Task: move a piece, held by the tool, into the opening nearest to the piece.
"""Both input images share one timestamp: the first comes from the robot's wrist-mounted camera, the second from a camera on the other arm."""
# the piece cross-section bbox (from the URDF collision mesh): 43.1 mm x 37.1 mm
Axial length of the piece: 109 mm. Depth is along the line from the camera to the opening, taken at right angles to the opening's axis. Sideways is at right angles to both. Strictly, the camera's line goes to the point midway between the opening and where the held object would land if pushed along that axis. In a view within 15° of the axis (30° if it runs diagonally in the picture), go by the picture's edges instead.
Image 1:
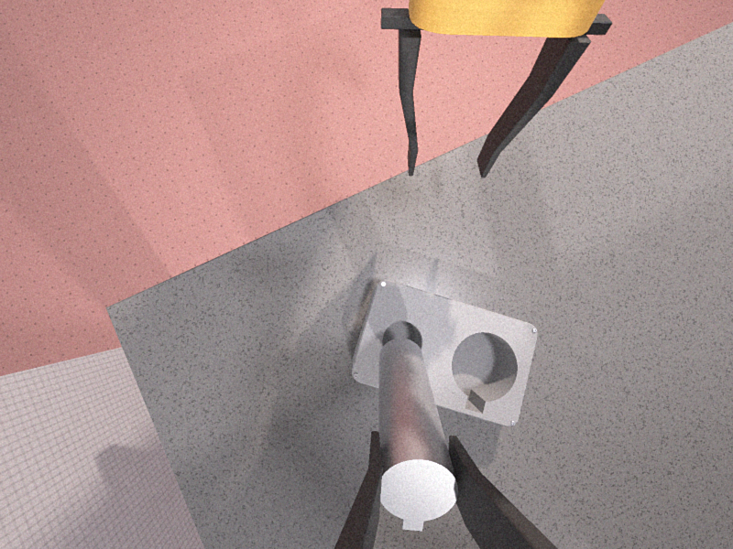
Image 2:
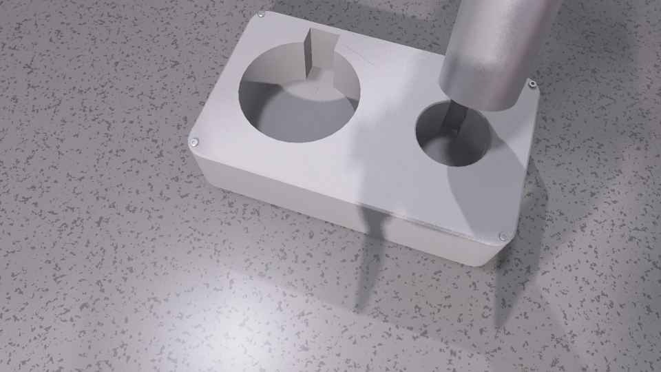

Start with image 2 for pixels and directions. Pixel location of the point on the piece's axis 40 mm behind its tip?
(509, 3)
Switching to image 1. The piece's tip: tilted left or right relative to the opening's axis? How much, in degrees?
Right, 5°
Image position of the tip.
(400, 357)
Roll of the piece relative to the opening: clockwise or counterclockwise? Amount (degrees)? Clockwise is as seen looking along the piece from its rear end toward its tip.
Counterclockwise, 13°
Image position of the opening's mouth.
(402, 341)
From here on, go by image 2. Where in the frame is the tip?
(477, 87)
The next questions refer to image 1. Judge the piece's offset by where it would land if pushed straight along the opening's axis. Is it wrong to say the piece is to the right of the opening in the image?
Yes
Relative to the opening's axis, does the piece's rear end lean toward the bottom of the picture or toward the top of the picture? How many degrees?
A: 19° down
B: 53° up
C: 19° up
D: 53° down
A
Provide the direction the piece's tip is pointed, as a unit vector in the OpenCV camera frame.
[0.04, -0.24, 0.97]
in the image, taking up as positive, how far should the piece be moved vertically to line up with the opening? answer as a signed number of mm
+9.0 mm
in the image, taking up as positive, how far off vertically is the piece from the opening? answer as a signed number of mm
-9.0 mm
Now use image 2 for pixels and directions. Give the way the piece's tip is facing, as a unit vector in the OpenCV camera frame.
[-0.09, 0.69, 0.71]
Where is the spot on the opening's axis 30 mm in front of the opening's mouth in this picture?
(469, 97)
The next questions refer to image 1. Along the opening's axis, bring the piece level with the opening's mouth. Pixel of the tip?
(396, 351)
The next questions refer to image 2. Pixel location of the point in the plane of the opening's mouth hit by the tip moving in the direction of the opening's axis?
(463, 117)
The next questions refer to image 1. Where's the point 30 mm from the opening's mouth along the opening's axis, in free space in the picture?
(408, 348)
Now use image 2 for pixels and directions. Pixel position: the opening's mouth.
(453, 132)
